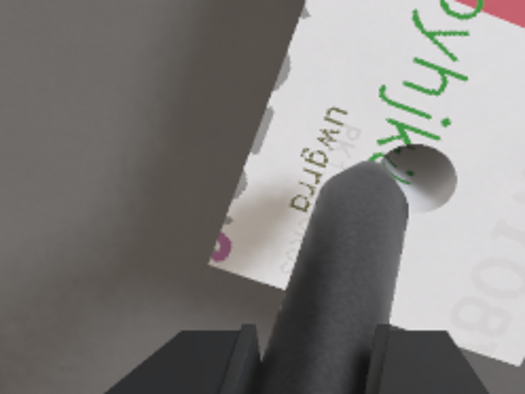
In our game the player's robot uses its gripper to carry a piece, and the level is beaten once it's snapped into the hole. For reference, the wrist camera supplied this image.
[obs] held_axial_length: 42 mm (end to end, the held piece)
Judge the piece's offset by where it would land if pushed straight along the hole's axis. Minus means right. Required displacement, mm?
-5 mm
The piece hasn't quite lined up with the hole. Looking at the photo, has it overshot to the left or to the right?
It has overshot to the left.
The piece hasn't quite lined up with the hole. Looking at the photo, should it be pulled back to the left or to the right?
It should be pulled back to the right.
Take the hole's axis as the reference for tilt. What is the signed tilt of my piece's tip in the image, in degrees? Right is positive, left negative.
2°
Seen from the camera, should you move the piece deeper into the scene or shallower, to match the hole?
Deeper
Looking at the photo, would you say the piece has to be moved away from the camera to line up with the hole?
Yes
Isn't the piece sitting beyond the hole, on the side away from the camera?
No
